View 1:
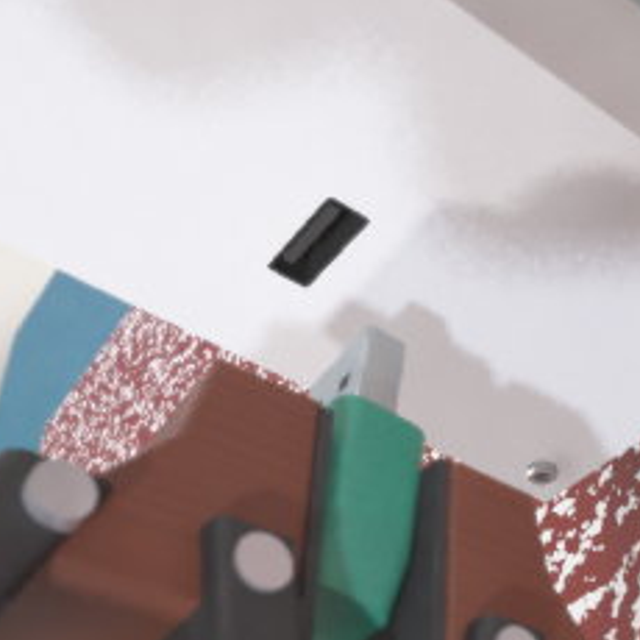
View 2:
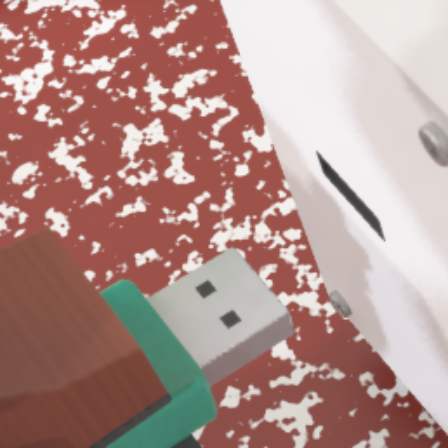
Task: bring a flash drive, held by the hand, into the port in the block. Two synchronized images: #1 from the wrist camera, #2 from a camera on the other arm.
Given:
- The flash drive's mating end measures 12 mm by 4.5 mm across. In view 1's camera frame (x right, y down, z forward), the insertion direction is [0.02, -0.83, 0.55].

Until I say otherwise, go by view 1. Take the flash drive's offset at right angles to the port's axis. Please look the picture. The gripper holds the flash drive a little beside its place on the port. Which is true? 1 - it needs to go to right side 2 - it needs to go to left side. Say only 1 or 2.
2
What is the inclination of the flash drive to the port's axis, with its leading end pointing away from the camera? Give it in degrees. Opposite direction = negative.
3
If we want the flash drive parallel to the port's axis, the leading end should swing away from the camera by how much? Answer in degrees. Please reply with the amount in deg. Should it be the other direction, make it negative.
-3
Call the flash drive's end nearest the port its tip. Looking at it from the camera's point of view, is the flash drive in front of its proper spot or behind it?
behind
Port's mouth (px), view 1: (317, 244)
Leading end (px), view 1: (357, 365)
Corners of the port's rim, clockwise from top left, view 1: (329, 194), (372, 220), (306, 289), (264, 267)
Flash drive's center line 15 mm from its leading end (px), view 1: (335, 479)
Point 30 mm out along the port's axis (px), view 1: (290, 474)
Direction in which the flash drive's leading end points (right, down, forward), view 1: [0.09, -0.80, 0.59]
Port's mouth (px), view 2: (350, 195)
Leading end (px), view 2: (264, 289)
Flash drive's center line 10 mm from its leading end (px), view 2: (188, 335)
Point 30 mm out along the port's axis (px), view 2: (123, 349)
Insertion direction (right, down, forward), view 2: [0.78, -0.55, 0.30]
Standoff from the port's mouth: 13.3 mm
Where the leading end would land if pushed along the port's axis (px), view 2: (358, 224)
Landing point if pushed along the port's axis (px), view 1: (365, 272)
